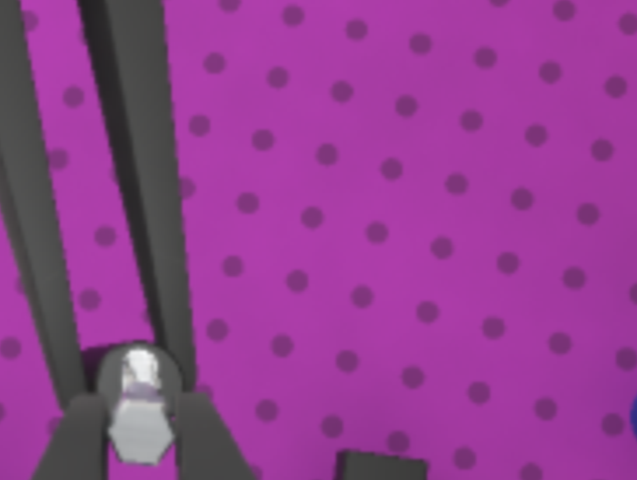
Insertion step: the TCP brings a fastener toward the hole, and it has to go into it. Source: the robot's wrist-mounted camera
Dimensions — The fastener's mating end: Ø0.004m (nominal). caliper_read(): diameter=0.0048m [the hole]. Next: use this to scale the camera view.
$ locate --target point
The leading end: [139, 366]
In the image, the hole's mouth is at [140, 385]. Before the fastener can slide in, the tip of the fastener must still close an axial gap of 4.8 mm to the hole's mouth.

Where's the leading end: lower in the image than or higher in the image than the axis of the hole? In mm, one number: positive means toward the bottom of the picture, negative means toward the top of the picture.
-2.3
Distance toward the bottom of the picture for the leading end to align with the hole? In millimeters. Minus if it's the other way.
2.3
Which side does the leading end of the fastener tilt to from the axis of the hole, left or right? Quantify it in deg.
right, 6°
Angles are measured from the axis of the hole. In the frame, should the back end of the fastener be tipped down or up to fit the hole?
up
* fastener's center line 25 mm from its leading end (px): [141, 423]
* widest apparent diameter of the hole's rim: 42 px
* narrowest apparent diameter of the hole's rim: 41 px
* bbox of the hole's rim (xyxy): [119, 364, 160, 406]
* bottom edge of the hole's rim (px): [140, 406]
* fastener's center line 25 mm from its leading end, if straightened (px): [169, 366]
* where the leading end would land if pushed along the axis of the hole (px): [135, 366]
